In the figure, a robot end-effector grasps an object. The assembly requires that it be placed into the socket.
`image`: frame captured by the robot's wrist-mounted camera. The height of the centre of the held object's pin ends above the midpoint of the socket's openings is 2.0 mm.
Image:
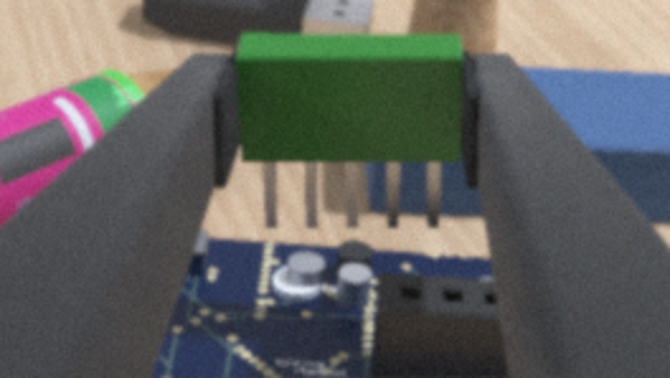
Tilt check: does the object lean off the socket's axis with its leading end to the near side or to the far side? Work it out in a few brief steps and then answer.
If it were straight, the object would be seen about 57° from end-on
It's seen about 55° from end-on
Its rear end leans 57 - 55 = 2° to the near side, so its leading end points to the far side
Answer: Far side
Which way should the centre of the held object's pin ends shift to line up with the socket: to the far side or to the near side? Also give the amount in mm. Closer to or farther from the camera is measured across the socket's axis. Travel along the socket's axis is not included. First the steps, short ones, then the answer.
Leading end at [352, 225], socket at [494, 297]
Gap along the axis ≈ 2.0 mm
Pushed straight in, it lands at [351, 238]
Its miss has a component of 41.4 px to the far side
Scale that way ≈ 4.68 px/mm
Offset = 41.4 / 4.68 = 8.8 mm
Answer: 8.8 mm to the near side
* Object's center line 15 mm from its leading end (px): [351, 123]
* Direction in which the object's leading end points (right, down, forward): [-0.01, 0.90, 0.44]
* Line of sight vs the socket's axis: 55°
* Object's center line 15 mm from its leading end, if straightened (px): [361, 121]
